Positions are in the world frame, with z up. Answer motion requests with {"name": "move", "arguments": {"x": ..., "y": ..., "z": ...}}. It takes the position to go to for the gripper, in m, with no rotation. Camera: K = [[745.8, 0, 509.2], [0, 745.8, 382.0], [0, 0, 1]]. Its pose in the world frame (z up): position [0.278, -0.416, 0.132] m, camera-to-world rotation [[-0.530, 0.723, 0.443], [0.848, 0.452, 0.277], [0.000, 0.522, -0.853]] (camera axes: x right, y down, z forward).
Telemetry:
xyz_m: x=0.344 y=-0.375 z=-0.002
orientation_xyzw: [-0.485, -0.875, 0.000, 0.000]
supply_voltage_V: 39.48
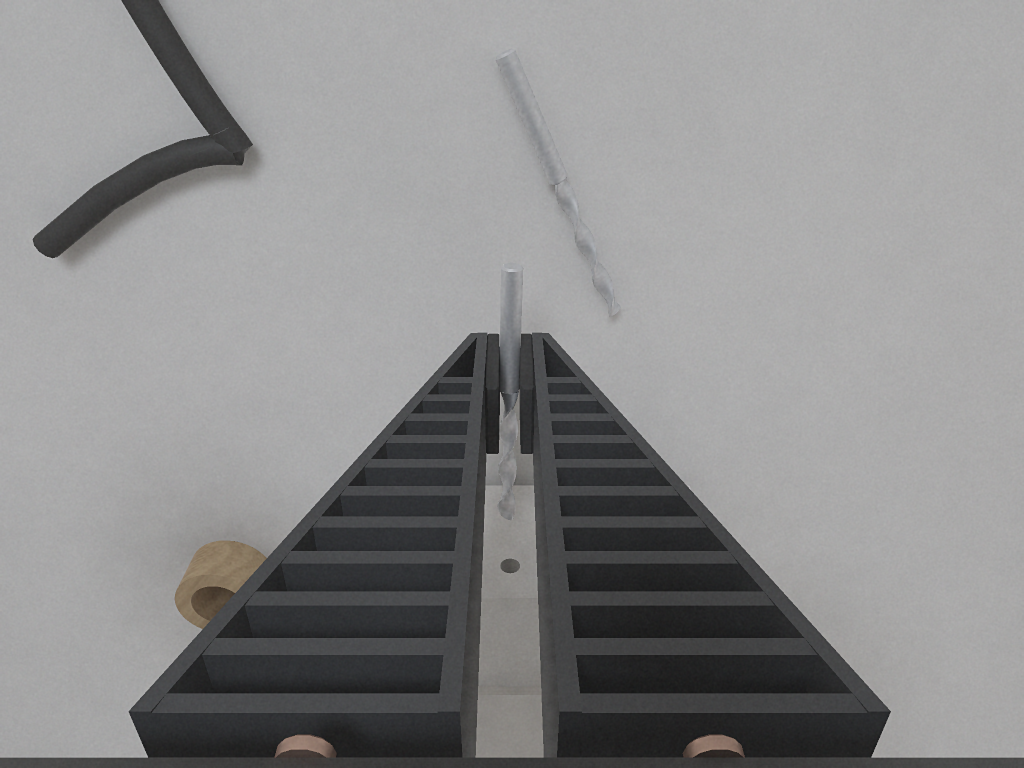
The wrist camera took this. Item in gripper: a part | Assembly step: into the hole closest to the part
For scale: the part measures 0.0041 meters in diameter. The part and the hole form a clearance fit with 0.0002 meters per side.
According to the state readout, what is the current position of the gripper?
x=0.344 y=-0.375 z=-0.002
